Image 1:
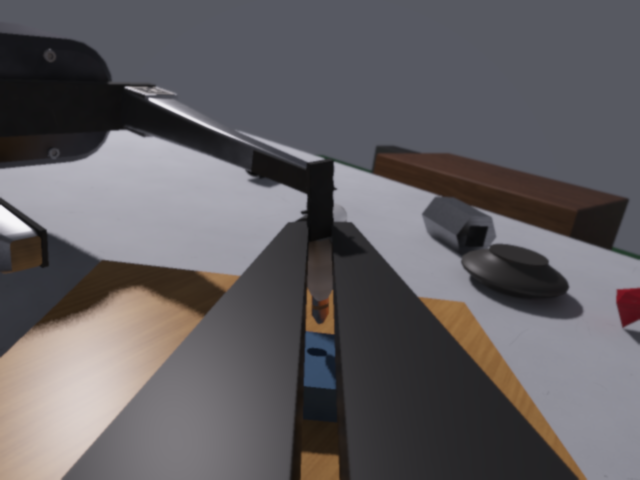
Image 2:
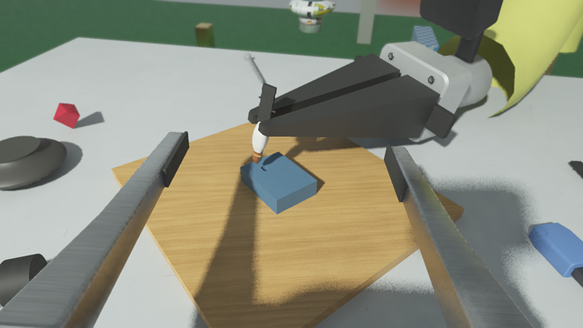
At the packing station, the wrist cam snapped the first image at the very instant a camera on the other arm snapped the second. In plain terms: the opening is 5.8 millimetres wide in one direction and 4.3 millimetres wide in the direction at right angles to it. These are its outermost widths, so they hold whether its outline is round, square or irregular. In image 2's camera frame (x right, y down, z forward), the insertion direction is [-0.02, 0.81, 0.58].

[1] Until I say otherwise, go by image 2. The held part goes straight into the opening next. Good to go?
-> No. Tilt the held part's back end 10.1 degrees to the left and 3.6 degrees further from the camera, pivoting on its lower end. Twist it 29.2 degrees clockwise, as seen from its back end. Move the held part 5.1 mm to the right and 3.0 mm further from the camera. Then push it straight in.
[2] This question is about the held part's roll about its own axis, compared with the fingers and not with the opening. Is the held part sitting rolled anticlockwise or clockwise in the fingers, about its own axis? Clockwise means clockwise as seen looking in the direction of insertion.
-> anticlockwise
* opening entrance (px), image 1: (317, 352)
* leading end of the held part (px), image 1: (320, 322)
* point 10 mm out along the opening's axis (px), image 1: (322, 320)
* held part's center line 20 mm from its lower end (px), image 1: (320, 260)
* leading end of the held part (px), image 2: (256, 162)
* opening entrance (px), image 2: (265, 168)
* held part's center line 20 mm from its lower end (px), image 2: (261, 132)
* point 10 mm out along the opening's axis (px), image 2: (265, 153)
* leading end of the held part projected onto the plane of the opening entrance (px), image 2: (256, 171)
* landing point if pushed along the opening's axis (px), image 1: (317, 341)
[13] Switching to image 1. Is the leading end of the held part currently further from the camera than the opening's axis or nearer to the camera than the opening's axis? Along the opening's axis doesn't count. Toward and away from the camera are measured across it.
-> further
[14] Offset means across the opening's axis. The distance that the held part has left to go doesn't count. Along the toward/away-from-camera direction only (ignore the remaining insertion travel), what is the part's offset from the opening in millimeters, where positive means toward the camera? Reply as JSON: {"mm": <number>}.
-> {"mm": -5.9}
